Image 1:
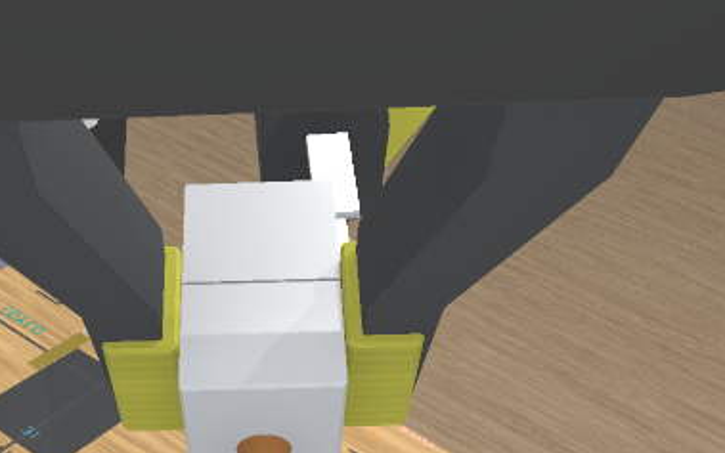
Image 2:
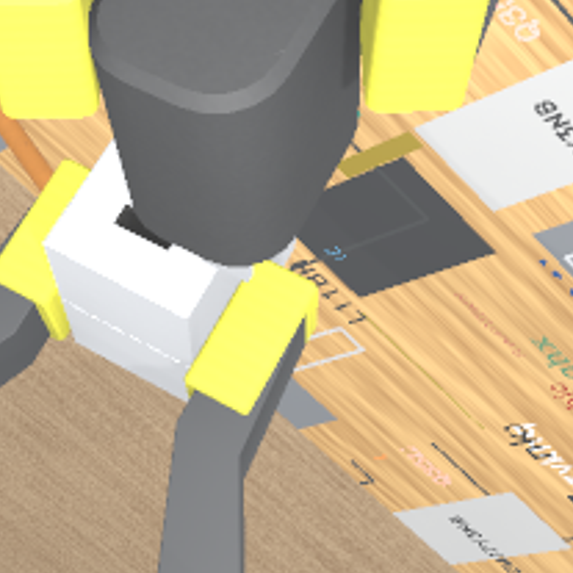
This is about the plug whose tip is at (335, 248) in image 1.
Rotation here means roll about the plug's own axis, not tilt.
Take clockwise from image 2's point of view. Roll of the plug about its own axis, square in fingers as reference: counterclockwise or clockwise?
Clockwise
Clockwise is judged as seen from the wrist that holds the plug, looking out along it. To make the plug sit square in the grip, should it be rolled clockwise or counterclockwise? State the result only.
Counterclockwise
